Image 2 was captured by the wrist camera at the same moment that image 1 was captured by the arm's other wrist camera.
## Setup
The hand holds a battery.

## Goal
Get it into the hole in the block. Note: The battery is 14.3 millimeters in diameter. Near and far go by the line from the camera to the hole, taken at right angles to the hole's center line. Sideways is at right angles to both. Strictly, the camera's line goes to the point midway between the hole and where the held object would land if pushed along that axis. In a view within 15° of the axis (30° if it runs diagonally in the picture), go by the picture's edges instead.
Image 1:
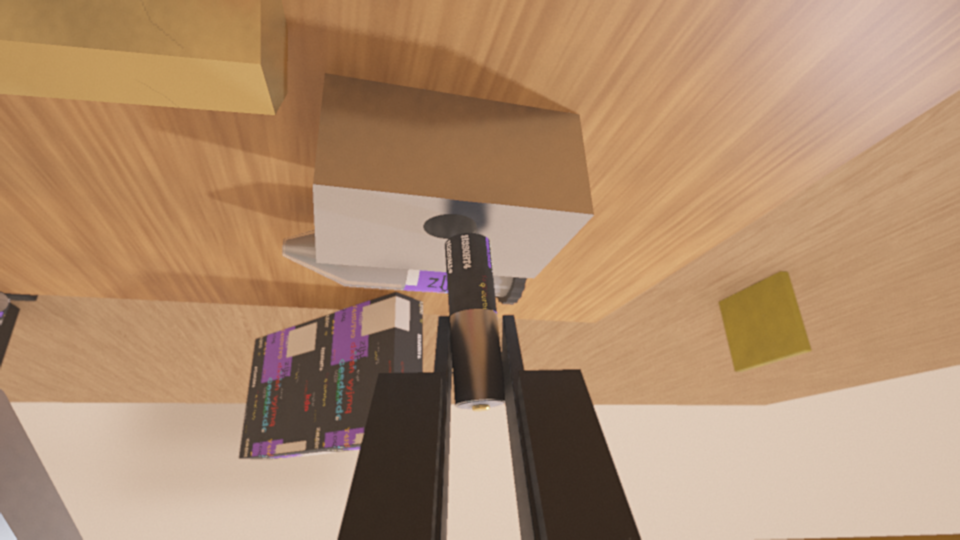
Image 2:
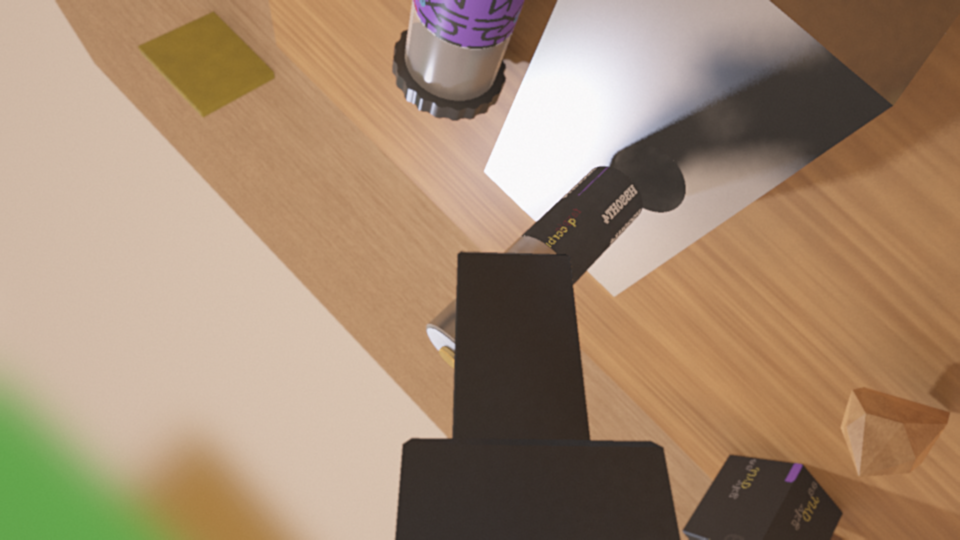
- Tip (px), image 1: (467, 242)
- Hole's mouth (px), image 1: (449, 227)
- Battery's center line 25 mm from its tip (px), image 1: (473, 318)
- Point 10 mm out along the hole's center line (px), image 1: (450, 256)
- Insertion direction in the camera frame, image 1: [-0.04, -0.92, 0.40]
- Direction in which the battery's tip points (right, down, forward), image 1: [-0.08, -0.92, 0.39]
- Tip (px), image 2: (614, 192)
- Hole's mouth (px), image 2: (648, 179)
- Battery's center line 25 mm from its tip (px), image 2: (541, 266)
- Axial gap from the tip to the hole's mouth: 3.2 mm
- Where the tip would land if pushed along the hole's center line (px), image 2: (622, 184)
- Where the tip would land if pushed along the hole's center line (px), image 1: (466, 233)
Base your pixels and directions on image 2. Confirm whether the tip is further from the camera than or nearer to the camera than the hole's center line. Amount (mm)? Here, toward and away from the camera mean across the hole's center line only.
Further, 6.2 mm
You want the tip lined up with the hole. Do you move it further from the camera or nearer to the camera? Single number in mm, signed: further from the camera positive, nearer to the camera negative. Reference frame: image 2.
-6.2
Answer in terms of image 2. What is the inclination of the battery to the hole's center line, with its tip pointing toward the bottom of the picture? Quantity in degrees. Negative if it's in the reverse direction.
-1
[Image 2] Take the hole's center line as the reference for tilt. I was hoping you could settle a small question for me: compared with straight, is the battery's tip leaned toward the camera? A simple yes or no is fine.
Yes
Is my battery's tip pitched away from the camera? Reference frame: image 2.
No.
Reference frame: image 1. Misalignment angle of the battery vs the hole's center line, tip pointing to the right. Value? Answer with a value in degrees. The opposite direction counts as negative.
-3
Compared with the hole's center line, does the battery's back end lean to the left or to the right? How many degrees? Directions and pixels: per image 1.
Right, 3 degrees
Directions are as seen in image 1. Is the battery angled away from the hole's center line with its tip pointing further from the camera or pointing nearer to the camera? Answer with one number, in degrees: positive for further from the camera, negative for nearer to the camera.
0
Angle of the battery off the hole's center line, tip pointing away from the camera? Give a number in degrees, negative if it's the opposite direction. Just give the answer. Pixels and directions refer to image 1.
0
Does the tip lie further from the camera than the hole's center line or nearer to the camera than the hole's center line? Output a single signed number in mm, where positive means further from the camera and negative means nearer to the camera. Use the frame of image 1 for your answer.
4.6
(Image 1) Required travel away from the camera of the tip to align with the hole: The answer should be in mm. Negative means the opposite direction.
-4.6
